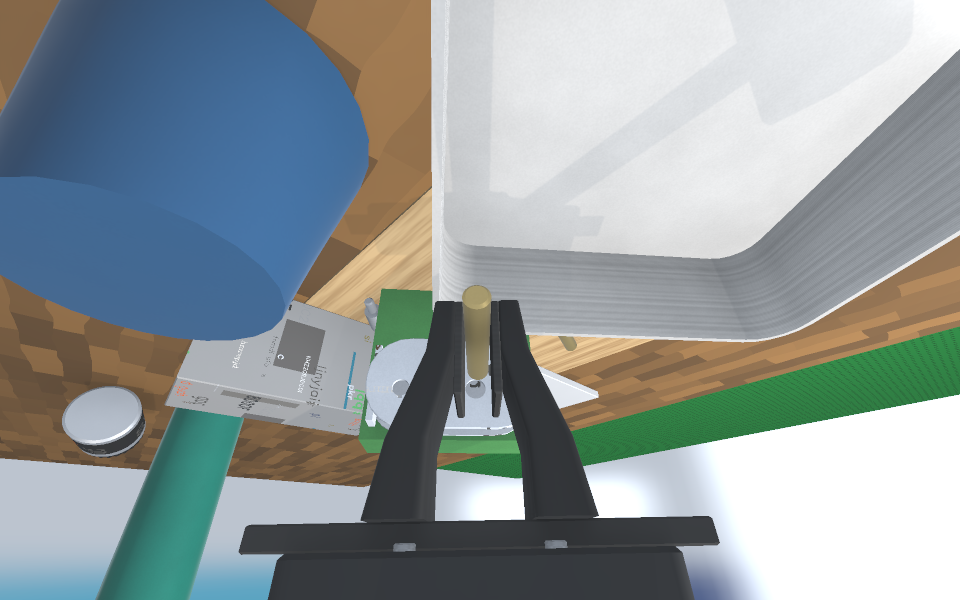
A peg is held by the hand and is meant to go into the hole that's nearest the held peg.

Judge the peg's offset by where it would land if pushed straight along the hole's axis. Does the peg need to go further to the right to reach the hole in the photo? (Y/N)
Y

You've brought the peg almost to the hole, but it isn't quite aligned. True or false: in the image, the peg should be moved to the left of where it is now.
False

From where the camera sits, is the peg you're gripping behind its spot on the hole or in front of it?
In front

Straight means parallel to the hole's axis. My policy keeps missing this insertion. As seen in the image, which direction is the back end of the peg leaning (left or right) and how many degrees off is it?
Left, 6 degrees
